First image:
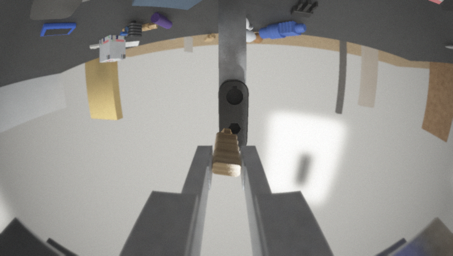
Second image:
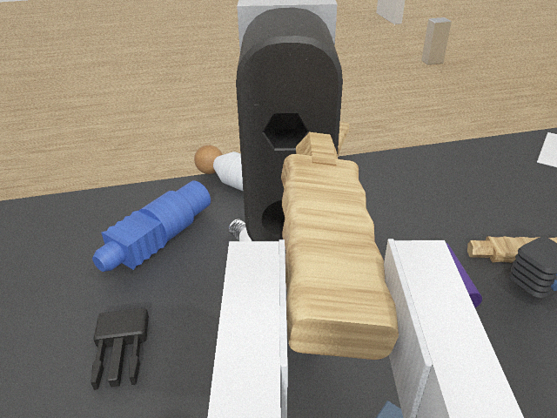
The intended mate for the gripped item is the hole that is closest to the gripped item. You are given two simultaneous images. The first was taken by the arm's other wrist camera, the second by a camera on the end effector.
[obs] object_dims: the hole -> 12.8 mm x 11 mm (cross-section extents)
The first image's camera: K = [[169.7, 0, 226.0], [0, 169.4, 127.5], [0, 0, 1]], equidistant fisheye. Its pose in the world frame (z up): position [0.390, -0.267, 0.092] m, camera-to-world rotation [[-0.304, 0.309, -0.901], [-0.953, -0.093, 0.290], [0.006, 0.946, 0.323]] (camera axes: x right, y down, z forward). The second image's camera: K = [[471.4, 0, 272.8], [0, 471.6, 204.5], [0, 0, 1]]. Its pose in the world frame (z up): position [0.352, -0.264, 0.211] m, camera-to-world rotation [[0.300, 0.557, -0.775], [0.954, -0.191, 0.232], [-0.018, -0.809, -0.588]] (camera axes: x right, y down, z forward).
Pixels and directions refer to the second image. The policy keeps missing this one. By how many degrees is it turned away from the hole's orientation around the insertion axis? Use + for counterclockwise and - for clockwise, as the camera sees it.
-9°

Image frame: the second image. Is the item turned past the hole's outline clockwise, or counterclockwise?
clockwise

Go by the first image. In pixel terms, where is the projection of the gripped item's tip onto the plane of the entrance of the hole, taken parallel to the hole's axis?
[226, 129]

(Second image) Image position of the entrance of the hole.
[285, 132]

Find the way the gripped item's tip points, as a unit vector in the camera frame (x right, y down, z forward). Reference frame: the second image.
[0.00, -0.59, 0.81]

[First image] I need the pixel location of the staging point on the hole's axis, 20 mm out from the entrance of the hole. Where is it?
[235, 135]

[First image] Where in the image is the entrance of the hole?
[234, 128]

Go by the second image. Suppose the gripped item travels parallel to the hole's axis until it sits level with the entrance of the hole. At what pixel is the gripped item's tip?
[313, 130]

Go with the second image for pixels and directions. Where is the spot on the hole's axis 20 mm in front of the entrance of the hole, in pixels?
[287, 168]

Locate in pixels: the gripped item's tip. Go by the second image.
[316, 148]

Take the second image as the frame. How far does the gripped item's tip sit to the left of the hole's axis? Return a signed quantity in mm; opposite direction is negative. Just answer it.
-8.0

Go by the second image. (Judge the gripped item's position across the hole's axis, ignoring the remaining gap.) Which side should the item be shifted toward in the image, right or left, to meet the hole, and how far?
Left, 8.0 mm

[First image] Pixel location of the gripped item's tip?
[226, 132]

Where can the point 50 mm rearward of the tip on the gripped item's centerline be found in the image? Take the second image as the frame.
[334, 281]

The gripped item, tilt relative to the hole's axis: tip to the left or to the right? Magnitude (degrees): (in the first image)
0°

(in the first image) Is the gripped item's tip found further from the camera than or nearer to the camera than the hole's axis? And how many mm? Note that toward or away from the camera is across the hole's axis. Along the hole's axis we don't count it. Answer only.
0.0 mm

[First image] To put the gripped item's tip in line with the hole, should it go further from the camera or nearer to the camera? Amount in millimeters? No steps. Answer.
0.0 mm
